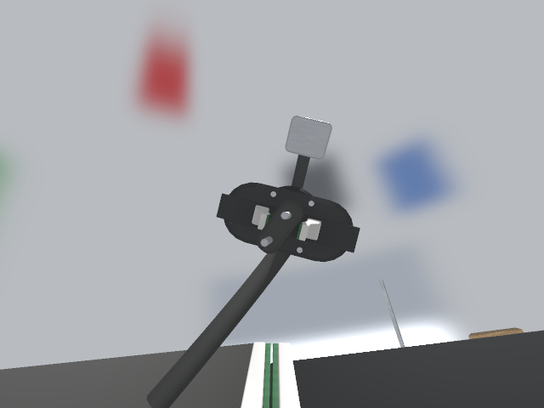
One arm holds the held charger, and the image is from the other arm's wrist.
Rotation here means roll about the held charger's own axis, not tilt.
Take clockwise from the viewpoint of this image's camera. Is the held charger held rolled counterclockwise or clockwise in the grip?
Clockwise
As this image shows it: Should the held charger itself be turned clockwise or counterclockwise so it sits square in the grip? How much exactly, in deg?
Counterclockwise, 22.9°
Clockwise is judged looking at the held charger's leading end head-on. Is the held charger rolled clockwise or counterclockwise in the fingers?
Clockwise
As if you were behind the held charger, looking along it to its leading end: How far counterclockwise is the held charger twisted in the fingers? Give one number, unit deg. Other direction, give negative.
22.9
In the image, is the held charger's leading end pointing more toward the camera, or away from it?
Toward
